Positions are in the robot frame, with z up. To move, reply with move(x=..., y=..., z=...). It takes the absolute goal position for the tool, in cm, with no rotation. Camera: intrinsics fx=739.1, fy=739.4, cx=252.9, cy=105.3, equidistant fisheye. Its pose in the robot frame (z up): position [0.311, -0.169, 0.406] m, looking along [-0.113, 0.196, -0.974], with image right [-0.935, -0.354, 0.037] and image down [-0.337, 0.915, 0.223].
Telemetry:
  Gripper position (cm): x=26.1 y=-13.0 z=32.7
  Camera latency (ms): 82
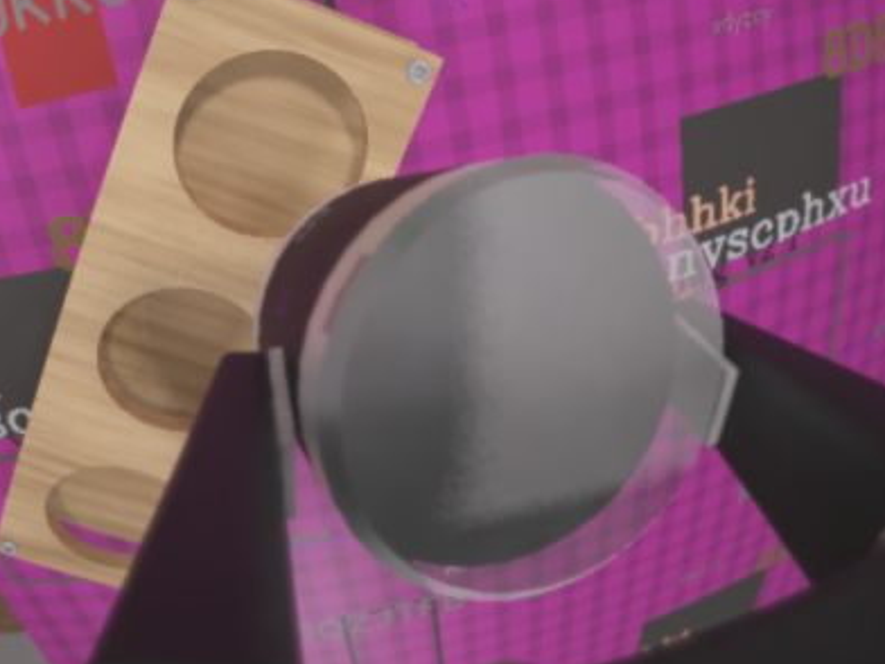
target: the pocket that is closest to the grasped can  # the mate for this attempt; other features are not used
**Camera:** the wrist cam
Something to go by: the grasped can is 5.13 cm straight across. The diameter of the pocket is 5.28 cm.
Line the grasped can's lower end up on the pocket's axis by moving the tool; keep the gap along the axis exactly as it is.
move(x=28.1, y=-13.3, z=32.7)

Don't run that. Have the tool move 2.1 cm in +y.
move(x=26.1, y=-10.9, z=32.7)
